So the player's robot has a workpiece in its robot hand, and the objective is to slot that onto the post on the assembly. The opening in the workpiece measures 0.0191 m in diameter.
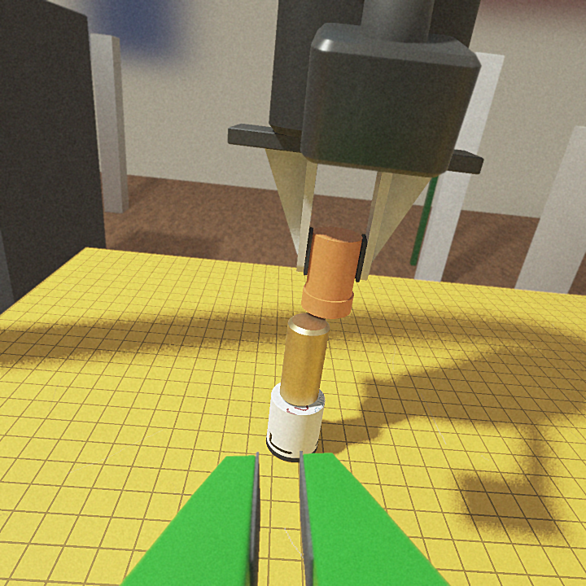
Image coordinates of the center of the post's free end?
x=309, y=321
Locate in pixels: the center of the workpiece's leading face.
x=325, y=306
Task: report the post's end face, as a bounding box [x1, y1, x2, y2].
[292, 313, 326, 330]
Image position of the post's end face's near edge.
x=307, y=329
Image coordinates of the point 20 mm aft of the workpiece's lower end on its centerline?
x=332, y=266
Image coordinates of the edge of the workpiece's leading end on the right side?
x=351, y=310
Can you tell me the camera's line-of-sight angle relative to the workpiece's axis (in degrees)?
63.7°
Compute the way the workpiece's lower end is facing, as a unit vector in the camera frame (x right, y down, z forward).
[-0.10, 0.90, 0.43]
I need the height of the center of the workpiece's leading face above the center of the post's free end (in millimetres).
1.1 mm
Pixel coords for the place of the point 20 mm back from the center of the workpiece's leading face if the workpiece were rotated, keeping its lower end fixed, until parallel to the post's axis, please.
x=332, y=266
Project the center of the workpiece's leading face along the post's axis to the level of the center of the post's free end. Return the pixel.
x=325, y=308
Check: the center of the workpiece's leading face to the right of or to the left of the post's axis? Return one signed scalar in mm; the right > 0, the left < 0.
6.3
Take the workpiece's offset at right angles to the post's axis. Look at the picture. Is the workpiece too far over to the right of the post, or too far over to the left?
right
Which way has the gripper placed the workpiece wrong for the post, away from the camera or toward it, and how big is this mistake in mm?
Away from the camera, 14.3 mm.
